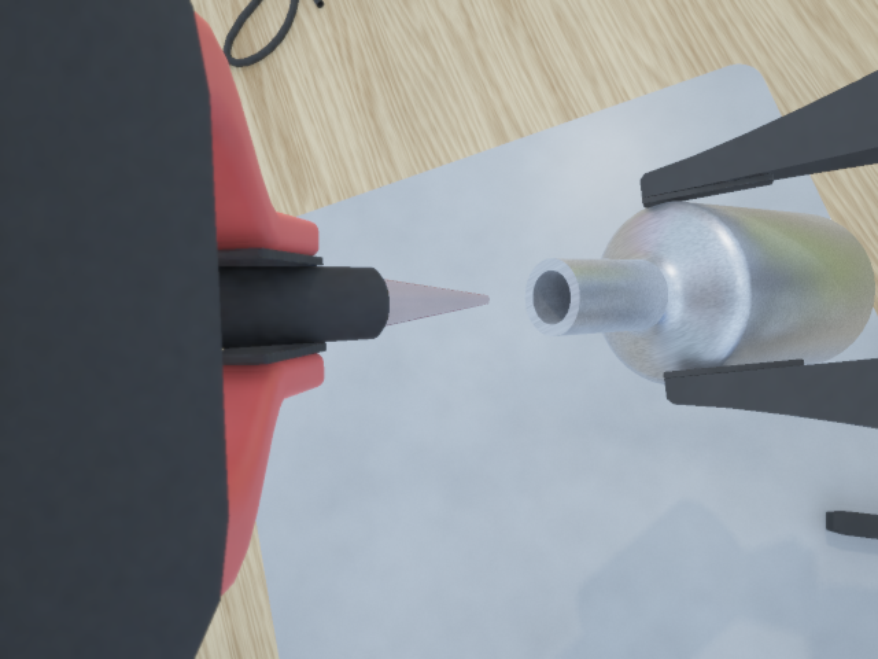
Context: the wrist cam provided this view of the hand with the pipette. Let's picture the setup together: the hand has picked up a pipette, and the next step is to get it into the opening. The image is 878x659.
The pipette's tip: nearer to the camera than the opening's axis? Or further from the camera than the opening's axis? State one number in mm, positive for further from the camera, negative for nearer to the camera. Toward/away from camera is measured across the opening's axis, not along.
8.2

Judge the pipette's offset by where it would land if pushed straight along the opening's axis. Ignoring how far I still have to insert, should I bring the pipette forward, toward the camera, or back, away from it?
I should bring it forward.

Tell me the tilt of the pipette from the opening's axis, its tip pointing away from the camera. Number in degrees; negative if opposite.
0

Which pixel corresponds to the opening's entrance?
(551, 297)

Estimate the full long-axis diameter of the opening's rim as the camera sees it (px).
54 px

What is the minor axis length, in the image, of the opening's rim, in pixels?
38 px

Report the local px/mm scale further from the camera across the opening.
3.3

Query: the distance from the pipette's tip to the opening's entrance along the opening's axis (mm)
11.1 mm

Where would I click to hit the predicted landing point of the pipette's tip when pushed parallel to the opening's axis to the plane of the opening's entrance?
(525, 298)

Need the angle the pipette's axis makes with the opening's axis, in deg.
0°
